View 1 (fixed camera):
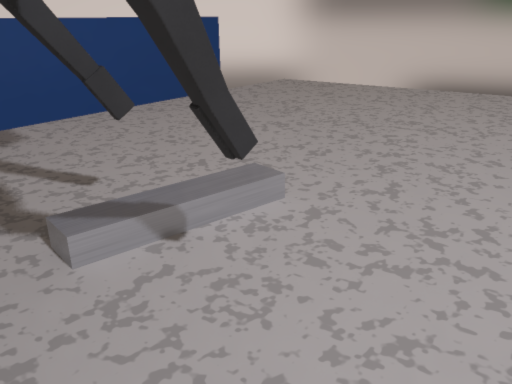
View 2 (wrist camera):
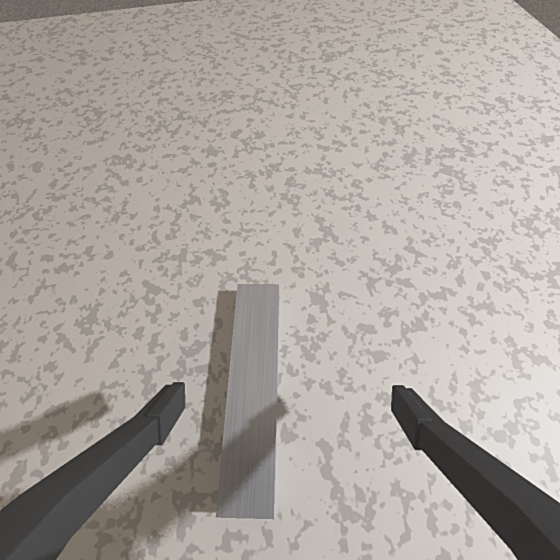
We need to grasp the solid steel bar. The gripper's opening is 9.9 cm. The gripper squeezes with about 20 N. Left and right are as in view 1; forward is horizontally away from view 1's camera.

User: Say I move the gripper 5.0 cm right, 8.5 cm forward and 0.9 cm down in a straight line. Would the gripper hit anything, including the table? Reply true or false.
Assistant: false
